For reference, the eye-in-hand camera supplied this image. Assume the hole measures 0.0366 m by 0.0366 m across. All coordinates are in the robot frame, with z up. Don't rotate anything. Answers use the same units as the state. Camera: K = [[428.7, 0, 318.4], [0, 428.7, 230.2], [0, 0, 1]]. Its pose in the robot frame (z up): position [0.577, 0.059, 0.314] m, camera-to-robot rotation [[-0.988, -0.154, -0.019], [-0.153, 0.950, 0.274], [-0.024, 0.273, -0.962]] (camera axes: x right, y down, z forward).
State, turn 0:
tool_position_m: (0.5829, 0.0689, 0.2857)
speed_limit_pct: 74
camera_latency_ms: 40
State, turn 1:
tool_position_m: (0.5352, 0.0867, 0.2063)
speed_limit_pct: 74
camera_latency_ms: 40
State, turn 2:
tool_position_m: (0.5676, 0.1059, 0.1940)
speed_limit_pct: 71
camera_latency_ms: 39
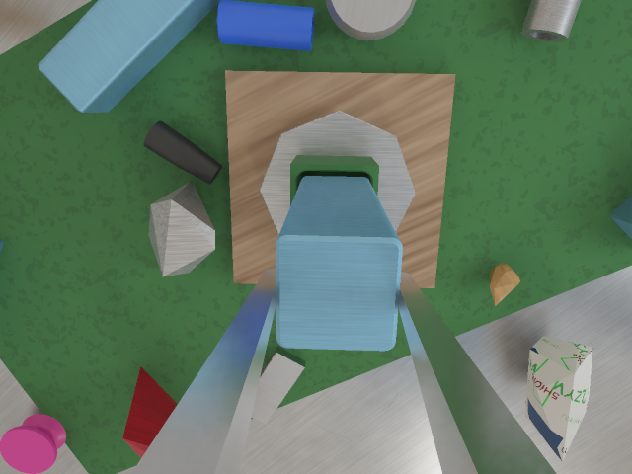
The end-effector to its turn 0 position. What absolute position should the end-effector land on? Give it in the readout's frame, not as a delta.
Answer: (0.5829, 0.0689, 0.2857)

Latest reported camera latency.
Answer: 39 ms
